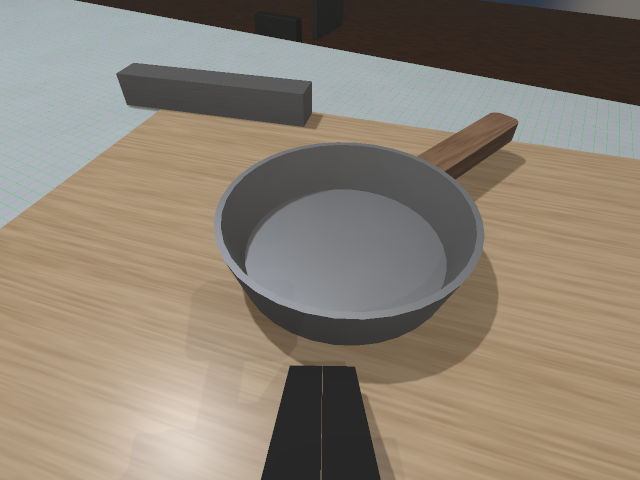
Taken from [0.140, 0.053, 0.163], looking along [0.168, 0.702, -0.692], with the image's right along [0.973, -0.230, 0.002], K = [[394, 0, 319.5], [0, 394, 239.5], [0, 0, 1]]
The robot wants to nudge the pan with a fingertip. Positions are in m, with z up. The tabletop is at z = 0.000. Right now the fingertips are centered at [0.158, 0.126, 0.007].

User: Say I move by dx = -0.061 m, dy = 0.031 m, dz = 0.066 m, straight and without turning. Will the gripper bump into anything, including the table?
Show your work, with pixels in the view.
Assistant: Path of the gripper's tip: [322, 387] to [119, 246]
Height above the table: 0.007 m to 0.073 m
Nothing is in the way.
Answer: No
